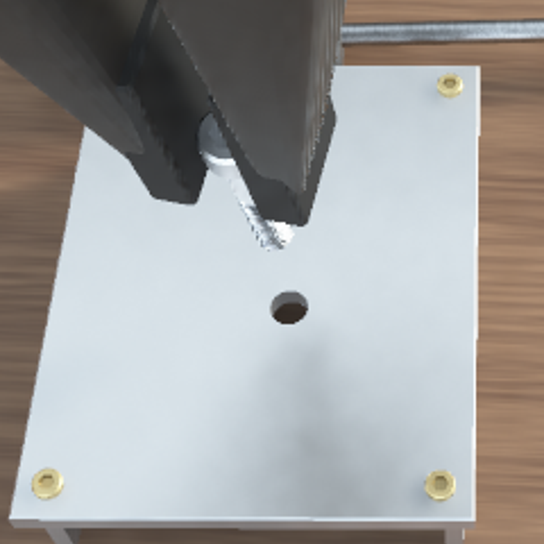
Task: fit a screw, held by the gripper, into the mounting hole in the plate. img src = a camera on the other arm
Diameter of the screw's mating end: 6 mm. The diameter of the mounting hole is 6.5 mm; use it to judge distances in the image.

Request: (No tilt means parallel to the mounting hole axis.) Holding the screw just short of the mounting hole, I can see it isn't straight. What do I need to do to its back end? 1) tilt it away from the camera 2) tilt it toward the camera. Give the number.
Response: 1
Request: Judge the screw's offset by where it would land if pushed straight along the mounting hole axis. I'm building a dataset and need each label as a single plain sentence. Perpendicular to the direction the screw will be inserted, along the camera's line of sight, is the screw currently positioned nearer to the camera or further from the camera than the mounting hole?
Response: It is positioned further from the camera.
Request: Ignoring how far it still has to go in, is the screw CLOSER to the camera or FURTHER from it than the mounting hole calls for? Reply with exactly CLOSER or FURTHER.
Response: FURTHER
